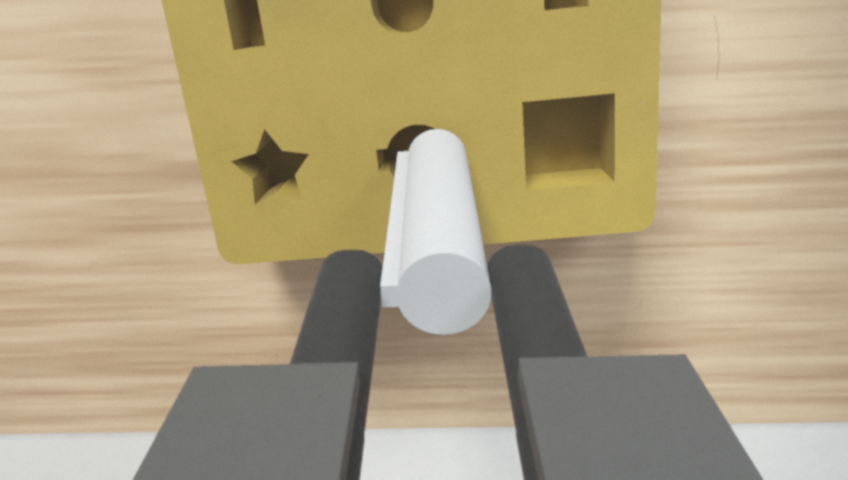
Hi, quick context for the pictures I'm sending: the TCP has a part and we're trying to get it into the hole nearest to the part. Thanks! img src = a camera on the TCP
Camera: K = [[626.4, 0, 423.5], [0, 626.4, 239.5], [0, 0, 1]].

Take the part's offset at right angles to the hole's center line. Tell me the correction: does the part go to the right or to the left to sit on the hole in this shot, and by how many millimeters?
To the left, 5.7 millimeters
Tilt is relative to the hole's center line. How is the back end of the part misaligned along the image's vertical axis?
Tilted down
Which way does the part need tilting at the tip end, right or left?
Right
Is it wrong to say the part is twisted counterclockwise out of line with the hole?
Yes
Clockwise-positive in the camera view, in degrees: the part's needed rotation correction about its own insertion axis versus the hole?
-3.9°
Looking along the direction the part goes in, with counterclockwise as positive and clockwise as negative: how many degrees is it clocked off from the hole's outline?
-3.9°
